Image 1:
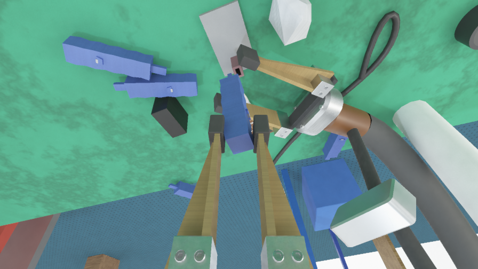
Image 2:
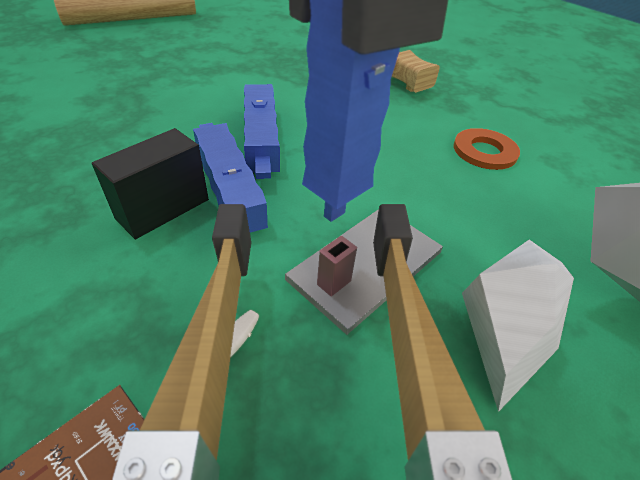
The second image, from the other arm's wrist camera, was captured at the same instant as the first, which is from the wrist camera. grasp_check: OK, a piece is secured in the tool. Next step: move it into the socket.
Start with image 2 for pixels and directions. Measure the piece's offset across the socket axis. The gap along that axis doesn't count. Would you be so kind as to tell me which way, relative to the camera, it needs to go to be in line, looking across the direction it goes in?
Toward the camera
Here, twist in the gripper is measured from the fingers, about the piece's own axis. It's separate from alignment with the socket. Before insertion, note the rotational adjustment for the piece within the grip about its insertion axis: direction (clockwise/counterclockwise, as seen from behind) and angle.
Clockwise, 17°
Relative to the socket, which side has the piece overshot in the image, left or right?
Left
